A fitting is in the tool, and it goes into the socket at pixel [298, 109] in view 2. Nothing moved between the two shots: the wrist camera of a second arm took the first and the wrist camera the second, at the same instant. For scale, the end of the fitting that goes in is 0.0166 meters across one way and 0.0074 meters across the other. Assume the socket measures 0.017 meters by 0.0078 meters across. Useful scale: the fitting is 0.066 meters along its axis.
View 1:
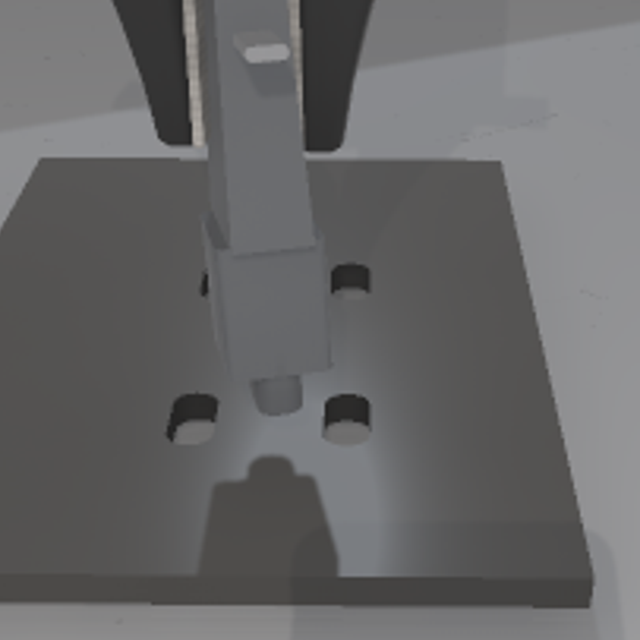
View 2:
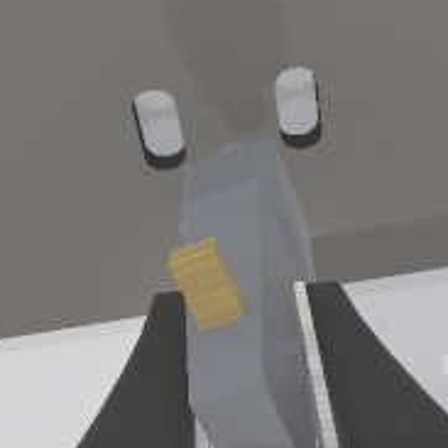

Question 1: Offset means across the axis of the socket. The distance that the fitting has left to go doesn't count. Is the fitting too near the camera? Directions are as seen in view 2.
No
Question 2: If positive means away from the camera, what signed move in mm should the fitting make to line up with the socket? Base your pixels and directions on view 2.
-7.4 mm
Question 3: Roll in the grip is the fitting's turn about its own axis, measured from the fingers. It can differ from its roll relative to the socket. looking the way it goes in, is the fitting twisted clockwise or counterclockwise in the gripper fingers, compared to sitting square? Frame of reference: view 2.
counterclockwise
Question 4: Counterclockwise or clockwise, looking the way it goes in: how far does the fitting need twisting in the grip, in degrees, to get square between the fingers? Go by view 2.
clockwise, 19 degrees
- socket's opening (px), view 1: (346, 419)
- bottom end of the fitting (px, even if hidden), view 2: (248, 180)
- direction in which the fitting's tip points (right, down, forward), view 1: [0.05, 0.83, 0.56]
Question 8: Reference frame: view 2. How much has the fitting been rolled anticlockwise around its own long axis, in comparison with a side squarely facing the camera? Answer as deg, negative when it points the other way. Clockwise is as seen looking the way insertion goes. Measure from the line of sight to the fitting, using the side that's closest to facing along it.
19
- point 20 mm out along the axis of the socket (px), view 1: (346, 309)
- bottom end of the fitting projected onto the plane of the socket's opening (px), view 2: (244, 155)
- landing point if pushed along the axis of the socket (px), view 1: (277, 443)
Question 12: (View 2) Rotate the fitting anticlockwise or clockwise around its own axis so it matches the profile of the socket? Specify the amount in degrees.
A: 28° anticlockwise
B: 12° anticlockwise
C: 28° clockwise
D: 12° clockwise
D
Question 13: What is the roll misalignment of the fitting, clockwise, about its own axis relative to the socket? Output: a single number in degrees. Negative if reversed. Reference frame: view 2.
-12
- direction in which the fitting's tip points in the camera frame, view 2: [-0.04, -0.48, 0.88]
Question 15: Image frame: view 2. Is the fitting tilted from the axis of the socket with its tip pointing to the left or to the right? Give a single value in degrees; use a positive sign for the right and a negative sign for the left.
3
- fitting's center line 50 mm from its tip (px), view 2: (253, 357)
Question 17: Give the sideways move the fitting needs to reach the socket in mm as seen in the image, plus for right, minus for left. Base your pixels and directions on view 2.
+11.8 mm
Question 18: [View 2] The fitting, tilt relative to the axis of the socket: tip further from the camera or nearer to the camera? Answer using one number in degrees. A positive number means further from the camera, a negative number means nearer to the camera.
6
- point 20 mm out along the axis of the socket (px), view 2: (314, 166)
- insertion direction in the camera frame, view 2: [-0.10, -0.56, 0.82]
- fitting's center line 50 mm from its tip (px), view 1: (245, 57)
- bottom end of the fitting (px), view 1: (275, 395)
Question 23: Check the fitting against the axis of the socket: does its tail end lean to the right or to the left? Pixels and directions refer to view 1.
left
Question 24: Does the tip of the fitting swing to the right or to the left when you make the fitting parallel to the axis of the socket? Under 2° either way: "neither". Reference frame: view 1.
left
